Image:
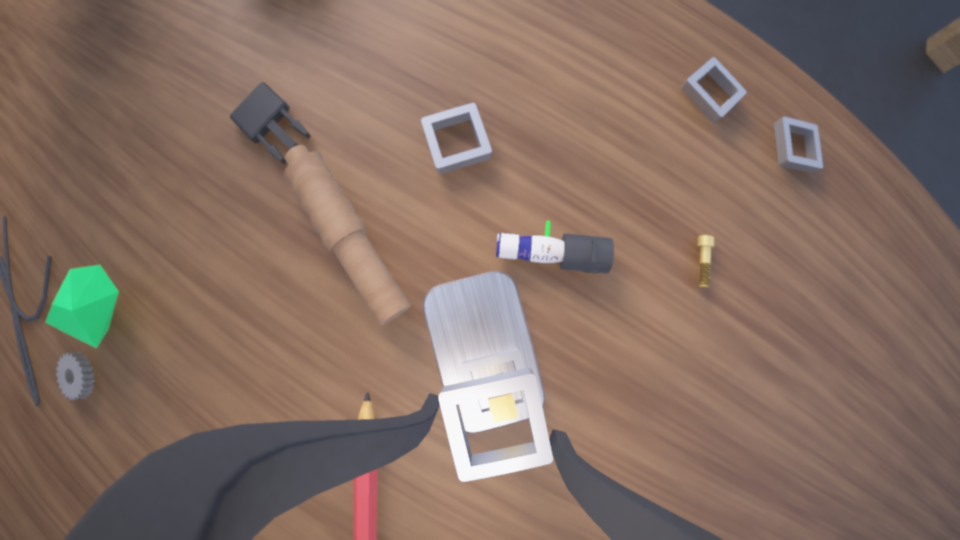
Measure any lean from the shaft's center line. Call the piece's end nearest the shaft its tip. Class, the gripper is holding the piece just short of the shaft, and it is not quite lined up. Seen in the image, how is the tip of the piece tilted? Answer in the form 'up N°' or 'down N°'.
up 4°
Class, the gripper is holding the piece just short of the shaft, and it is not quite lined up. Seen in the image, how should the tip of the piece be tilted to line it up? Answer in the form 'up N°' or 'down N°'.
down 4°
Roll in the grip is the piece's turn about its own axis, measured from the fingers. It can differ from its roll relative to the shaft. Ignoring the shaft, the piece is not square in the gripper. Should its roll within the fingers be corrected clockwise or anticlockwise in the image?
Clockwise
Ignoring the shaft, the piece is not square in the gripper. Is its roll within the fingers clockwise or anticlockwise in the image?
Anticlockwise
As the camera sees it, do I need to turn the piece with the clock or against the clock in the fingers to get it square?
with
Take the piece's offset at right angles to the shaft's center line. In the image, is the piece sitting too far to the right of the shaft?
No
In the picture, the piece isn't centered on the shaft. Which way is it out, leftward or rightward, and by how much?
Leftward, 2.5 mm
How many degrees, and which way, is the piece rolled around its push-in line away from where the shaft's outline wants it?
2° clockwise.
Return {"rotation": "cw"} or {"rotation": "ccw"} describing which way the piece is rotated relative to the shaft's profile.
{"rotation": "cw"}
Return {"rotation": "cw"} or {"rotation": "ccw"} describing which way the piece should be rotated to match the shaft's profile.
{"rotation": "ccw"}
